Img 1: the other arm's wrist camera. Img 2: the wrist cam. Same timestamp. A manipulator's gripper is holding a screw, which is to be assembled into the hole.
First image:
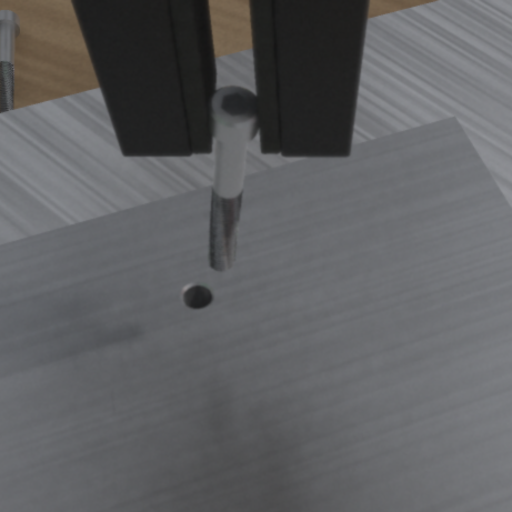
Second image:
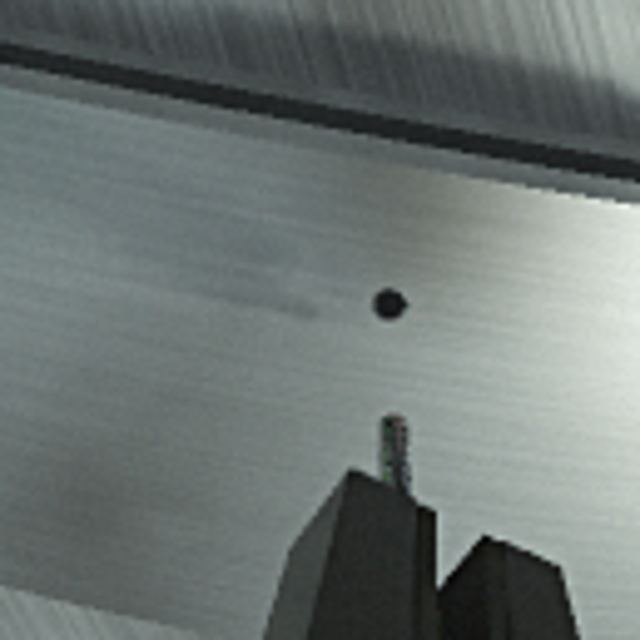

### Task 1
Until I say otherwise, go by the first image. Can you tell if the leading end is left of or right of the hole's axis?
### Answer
Right
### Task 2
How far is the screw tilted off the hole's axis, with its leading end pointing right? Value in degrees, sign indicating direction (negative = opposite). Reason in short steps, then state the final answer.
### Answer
Leading end at (221, 261)
20 mm back along its center line: (230, 149)
If it were straight, that would be at (203, 127)
The difference has a component of 24.0 px right
At about 10.72 px/mm, that's 24.0 / 10.72 = 2.2 mm
Its back end leans asin(2.2 / 20) = 6° that way, so its leading end points left
=> -6
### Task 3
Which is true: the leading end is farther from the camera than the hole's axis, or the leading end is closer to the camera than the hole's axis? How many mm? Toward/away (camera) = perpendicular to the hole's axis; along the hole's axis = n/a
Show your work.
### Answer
The first image: leading end at (221, 261), hole at (197, 295)
The second image: leading end at (393, 423), hole at (389, 305)
Let g be the gap along the axis, d the offset away from the first image's camera, and s the offset to the right in the first image
s ≈ 3.3 mm
In the first image it looks 3.3 mm out along the axis: 0.61 g + 0.79 d - 0.01 s = 3.3
In the second image it looks 12.0 mm out along the axis: 0.44 g - 0.85 d + 0.28 s = 12.0
Solving: g = 13.4 mm, d = -6.1 mm
=> Closer, 6.1 mm
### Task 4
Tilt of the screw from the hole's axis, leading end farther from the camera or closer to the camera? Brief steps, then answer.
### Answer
Leading end at (221, 261)
20 mm back along its center line: (230, 149)
If it were straight, that would be at (203, 127)
The difference has a component of 22.3 px closer to the camera
At about 7.81 px/mm, that's 22.3 / 7.81 = 2.9 mm
Its back end leans asin(2.9 / 20) = 8° that way, so its leading end points farther from the camera
=> Farther
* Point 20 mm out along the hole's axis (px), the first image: (178, 182)
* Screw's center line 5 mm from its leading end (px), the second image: (394, 457)
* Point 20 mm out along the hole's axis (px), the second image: (382, 399)
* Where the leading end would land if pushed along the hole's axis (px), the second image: (396, 360)
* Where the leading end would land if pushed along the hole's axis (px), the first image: (230, 332)
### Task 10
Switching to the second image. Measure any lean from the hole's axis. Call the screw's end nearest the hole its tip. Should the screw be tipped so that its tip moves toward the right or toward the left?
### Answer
Its tip should move toward the right.
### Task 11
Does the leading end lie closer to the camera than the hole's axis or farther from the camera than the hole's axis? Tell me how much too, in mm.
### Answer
Farther, 6.8 mm
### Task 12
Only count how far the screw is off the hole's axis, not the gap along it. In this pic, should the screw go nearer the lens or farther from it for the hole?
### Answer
Nearer
